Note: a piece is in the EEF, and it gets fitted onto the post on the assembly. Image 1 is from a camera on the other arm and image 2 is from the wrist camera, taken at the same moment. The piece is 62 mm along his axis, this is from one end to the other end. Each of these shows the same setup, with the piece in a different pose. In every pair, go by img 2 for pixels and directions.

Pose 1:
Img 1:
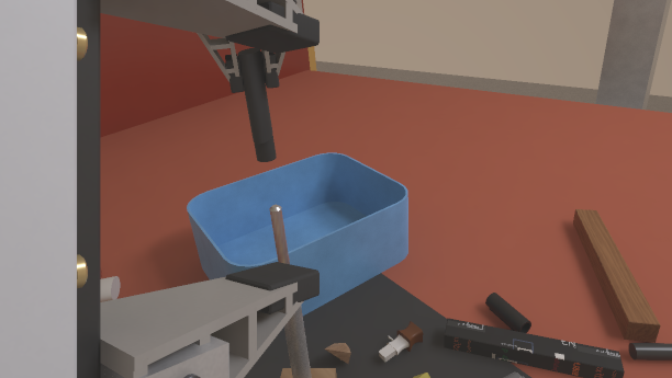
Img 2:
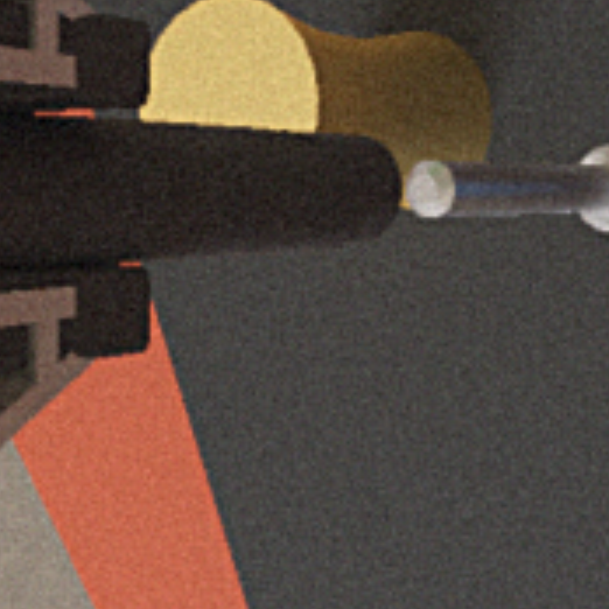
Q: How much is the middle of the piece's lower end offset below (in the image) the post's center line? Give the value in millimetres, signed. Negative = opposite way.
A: 0.0
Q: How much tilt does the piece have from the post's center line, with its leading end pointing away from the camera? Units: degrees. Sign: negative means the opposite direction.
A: 0
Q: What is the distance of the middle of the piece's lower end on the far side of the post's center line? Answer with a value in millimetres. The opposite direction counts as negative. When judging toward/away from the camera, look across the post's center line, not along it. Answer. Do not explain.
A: -8.4
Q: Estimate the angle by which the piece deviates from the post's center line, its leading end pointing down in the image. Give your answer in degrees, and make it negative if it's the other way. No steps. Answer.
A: 0
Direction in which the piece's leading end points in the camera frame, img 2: [0.58, 0.01, 0.81]

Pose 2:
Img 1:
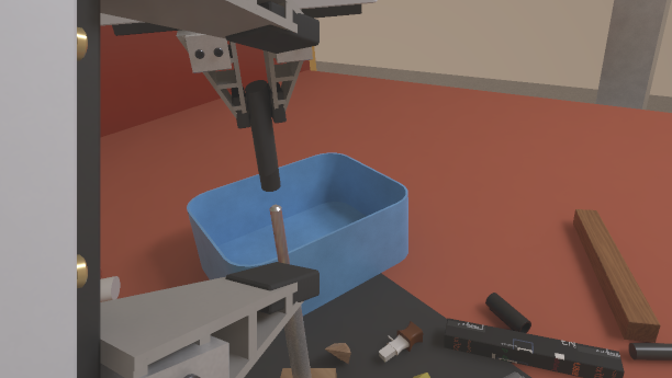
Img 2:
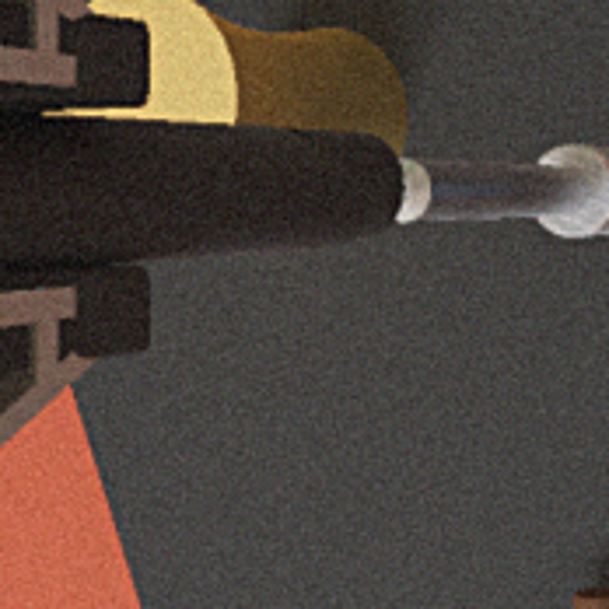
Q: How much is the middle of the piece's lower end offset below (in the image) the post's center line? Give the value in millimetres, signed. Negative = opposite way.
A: -0.4
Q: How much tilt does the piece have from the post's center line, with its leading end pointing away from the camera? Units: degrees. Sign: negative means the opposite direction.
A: -5
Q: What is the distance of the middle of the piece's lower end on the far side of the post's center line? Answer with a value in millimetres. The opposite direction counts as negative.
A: -1.9
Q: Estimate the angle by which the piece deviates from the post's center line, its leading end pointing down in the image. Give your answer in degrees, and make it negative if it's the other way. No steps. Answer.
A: 0
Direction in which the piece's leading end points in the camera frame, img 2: [0.59, 0.00, 0.81]

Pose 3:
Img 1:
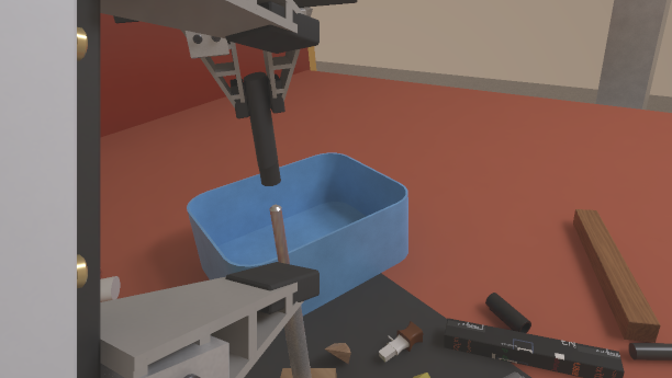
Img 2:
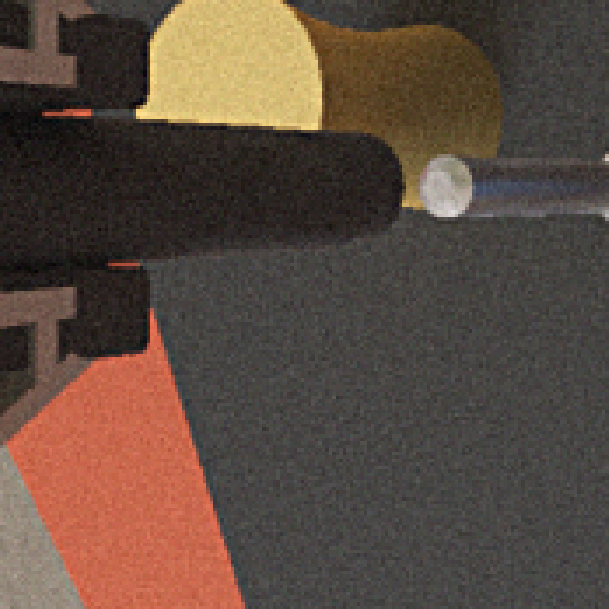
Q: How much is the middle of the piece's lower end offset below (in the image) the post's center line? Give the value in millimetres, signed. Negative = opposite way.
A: 0.0
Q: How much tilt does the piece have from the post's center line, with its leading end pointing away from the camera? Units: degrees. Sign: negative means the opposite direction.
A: 0
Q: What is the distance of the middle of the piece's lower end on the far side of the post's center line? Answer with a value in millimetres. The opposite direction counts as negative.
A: 0.0
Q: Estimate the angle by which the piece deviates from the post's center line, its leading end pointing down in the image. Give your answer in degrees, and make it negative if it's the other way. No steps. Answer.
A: 0
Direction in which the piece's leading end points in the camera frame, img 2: [0.59, 0.00, 0.81]

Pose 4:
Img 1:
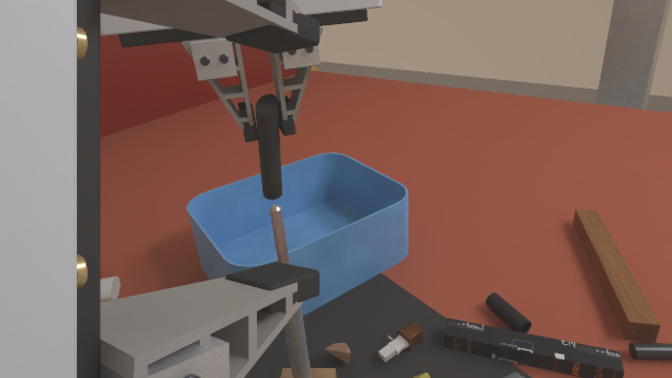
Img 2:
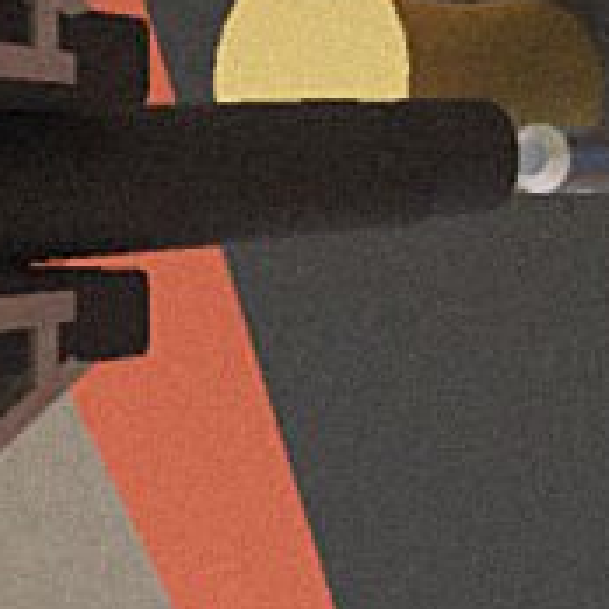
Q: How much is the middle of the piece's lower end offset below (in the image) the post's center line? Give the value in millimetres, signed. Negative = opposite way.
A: -0.2
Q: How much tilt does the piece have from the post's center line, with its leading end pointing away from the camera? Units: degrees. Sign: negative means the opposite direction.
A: -17
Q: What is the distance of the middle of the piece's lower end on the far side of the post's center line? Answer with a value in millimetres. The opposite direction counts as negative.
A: 0.1
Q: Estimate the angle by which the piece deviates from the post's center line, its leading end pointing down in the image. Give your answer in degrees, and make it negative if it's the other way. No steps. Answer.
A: -3
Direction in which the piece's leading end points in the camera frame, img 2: [0.84, -0.06, 0.54]
